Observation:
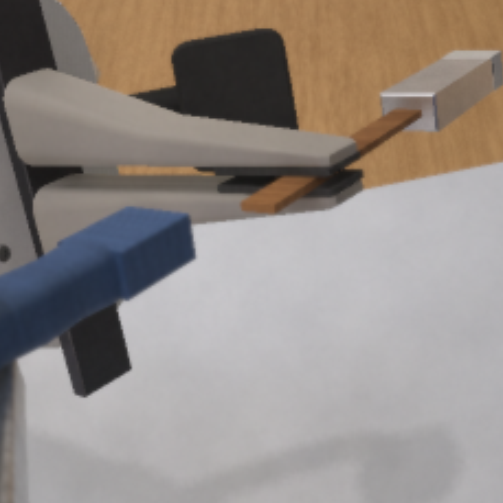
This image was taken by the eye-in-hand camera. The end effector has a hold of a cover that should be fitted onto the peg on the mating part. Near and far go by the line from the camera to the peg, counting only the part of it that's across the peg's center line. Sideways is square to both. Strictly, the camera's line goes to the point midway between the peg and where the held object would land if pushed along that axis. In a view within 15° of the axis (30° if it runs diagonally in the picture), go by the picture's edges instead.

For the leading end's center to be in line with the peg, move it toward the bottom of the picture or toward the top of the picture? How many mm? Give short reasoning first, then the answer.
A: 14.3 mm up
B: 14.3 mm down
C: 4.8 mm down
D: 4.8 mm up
Leading end at (161, 231), peg at (257, 208)
Gap along the axis ≈ 25.7 mm
Pushed straight on, it lands at (251, 179)
Its miss has a component of 27.1 px toward the top of the picture
Scale that way ≈ 5.61 px/mm
Offset = 27.1 / 5.61 = 4.8 mm
Answer: C

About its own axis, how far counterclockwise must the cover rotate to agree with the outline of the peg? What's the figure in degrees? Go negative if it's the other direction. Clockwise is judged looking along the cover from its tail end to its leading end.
1

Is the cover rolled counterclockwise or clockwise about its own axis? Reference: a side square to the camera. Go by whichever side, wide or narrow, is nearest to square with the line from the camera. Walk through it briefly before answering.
Across its leading end, its midline runs from (157, 208) to (165, 253)
Square to the camera, that would run from (149, 210) to (173, 252)
So it's rolled about 28° clockwise
Answer: Clockwise

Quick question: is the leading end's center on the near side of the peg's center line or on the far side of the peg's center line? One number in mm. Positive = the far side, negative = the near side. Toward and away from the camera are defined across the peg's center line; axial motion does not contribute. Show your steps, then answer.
Leading end at (161, 231), peg at (257, 208)
Gap along the axis ≈ 25.7 mm
Pushed straight on, it lands at (251, 179)
Its miss has a component of 9.7 px to the near side
Scale that way ≈ 4.28 px/mm
Offset = 9.7 / 4.28 = 2.3 mm
Answer: -2.3

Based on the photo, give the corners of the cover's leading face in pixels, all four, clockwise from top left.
(126, 205), (190, 212), (197, 259), (134, 248)

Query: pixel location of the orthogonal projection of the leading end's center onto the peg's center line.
(168, 263)
